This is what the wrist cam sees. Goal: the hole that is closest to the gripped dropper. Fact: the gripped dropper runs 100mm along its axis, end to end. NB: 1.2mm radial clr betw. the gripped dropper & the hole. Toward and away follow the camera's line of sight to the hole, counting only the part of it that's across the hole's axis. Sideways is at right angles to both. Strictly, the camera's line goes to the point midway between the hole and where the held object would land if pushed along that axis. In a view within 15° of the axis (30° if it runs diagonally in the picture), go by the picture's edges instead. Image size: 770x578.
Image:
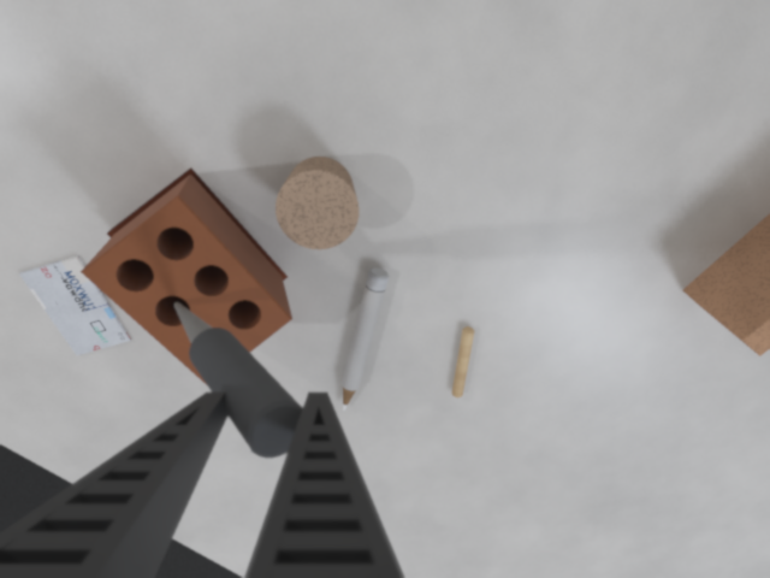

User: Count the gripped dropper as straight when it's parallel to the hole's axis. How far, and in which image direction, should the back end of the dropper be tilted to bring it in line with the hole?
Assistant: 17° to the left
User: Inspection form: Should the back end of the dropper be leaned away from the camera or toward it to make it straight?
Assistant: The back end should be leaned 8° away from the camera.
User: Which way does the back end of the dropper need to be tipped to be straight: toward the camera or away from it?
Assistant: The back end needs to be tipped away from the camera.
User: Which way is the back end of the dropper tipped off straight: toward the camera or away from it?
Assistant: The back end is tipped toward the camera.
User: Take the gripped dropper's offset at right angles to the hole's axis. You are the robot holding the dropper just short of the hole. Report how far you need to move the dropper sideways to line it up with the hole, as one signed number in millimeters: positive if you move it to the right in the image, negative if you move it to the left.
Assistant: -0.8 mm
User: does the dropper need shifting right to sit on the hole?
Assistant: no
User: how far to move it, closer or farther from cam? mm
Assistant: farther, 3.6 mm
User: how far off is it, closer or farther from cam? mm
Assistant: closer, 3.6 mm
